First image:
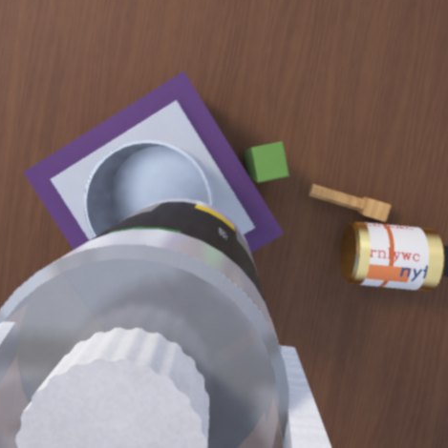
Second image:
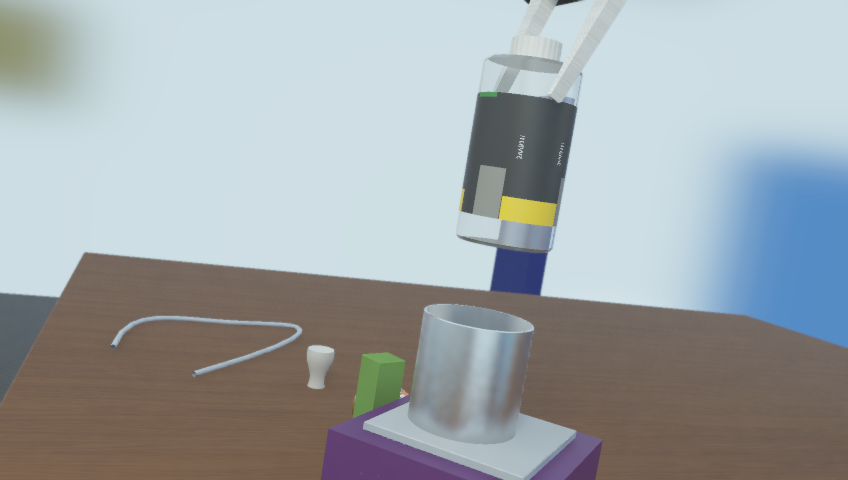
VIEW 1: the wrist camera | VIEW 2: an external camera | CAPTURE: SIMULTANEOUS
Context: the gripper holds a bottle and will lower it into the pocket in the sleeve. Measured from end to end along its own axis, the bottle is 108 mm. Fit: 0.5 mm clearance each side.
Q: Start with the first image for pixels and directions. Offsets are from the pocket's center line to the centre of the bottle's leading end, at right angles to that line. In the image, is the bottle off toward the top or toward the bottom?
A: Bottom
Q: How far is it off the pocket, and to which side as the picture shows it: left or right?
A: 17.6 mm to the right
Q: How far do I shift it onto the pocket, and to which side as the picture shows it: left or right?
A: 17.6 mm to the left
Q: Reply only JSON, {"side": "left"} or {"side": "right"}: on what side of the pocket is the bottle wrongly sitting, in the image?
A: {"side": "right"}
